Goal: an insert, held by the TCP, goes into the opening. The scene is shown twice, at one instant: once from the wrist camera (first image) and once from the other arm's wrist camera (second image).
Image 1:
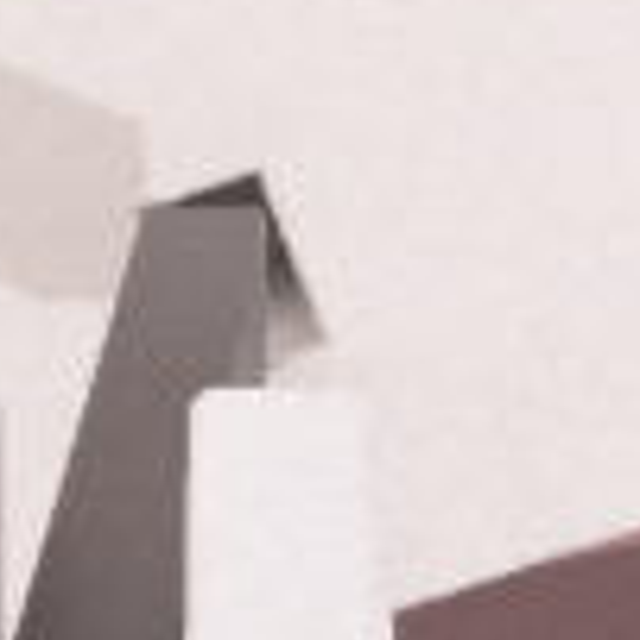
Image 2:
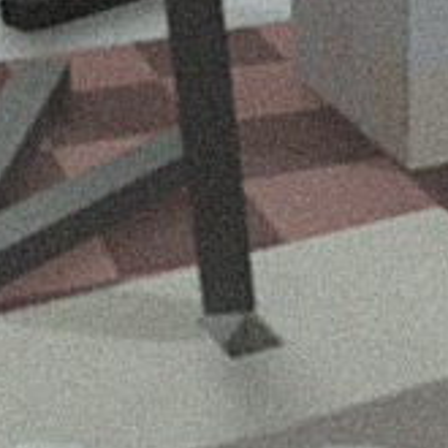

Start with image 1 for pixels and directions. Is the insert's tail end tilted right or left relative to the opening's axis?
Left

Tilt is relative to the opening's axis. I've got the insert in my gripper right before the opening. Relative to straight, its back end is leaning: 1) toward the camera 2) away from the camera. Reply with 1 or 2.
2

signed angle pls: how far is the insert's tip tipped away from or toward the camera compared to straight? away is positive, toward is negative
-2°

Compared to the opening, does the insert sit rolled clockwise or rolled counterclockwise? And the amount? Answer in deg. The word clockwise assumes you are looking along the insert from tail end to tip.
21 degrees clockwise

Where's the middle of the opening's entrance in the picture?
(231, 280)

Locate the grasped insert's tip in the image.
(205, 291)

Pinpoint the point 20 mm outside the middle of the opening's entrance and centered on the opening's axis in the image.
(221, 417)

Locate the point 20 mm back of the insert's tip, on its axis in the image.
(168, 446)

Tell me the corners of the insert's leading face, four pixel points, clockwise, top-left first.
(155, 210), (257, 214), (255, 372), (154, 368)

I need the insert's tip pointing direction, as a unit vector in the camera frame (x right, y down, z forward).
[0.10, -0.22, 0.97]

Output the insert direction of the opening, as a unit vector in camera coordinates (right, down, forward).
[0.04, -0.18, 0.98]

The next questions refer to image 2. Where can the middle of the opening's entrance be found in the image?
(240, 331)

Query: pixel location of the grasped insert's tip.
(228, 295)

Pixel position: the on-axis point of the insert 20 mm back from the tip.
(209, 136)

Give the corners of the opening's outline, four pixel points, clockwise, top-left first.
(197, 320), (248, 307), (285, 343), (232, 358)

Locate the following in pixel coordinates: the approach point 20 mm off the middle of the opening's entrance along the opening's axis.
(232, 172)

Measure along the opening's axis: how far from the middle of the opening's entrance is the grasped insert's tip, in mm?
4.4 mm

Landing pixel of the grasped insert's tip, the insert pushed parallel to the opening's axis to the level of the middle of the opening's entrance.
(230, 329)

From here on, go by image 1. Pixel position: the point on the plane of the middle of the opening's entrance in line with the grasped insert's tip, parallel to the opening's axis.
(208, 264)

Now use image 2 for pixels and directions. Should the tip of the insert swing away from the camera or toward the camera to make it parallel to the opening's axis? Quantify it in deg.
2 degrees toward

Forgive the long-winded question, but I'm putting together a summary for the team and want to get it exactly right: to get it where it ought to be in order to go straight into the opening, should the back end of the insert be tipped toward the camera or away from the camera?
Away
